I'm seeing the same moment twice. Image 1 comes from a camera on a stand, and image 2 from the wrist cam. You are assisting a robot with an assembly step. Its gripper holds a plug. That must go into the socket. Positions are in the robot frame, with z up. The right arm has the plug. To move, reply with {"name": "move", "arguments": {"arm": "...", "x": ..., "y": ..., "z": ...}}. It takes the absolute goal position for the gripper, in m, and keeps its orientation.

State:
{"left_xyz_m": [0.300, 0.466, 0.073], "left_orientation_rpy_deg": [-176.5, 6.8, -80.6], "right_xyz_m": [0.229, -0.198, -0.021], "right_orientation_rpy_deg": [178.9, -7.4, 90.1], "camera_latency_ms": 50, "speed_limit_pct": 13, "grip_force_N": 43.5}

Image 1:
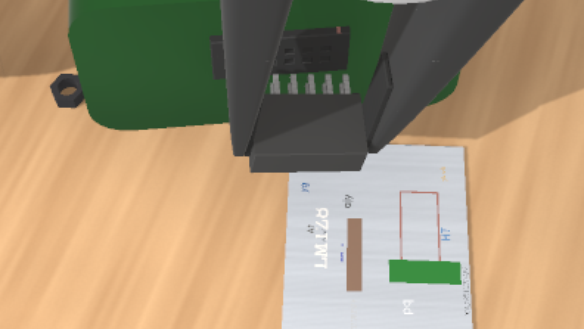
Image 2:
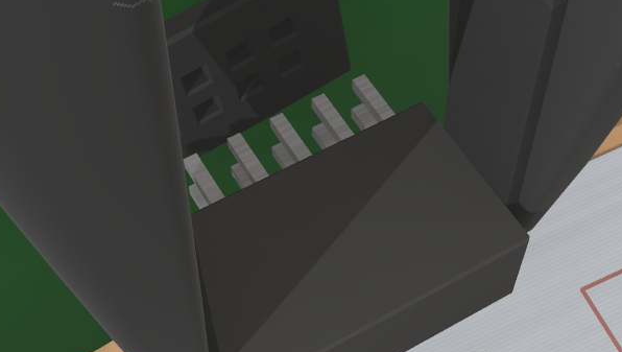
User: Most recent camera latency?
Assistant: 50 ms
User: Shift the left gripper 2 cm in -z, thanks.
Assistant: {"name": "move", "arguments": {"arm": "left", "x": 0.300, "y": 0.466, "z": 0.053}}
